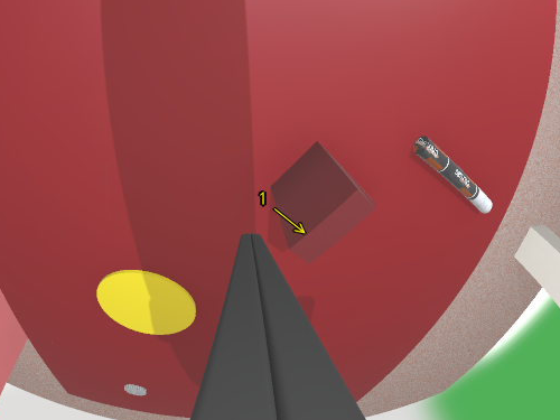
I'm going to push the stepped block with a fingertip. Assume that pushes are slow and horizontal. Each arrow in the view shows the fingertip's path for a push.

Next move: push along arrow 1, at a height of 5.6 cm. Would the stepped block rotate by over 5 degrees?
Yes.
